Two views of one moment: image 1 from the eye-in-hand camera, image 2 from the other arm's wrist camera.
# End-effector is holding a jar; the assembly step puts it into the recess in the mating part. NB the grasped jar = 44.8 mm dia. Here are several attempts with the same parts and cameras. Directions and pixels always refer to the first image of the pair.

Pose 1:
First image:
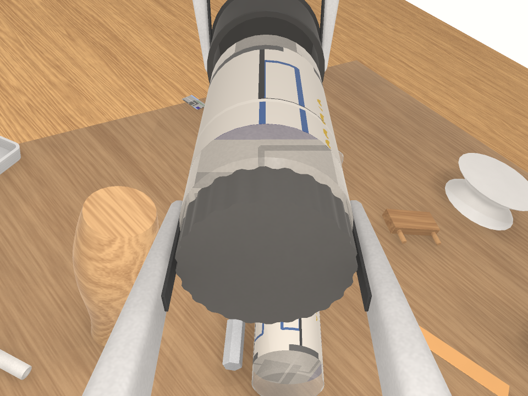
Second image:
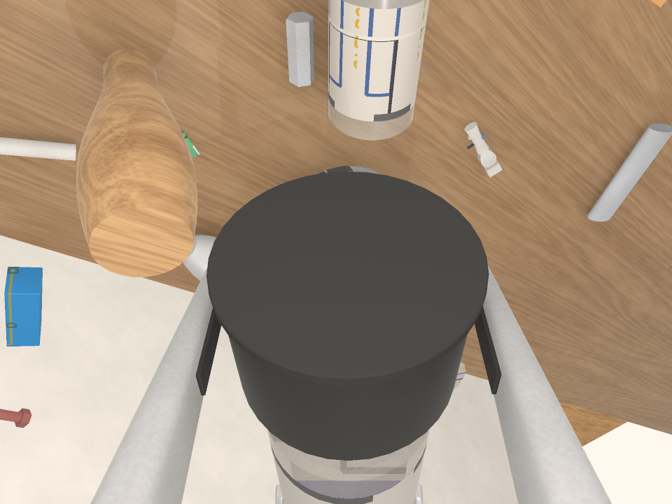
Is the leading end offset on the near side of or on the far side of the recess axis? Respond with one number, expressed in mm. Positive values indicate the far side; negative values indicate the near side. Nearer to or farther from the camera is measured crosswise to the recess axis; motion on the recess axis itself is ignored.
0
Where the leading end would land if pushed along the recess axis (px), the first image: (265, 71)

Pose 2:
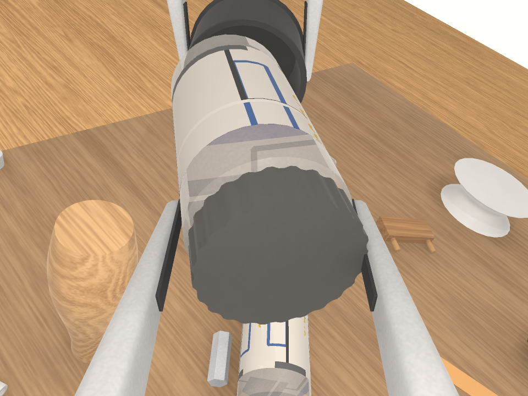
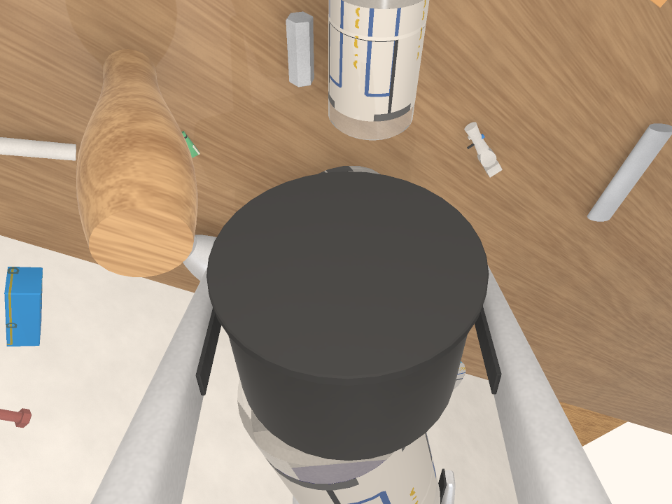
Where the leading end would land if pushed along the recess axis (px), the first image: (228, 81)
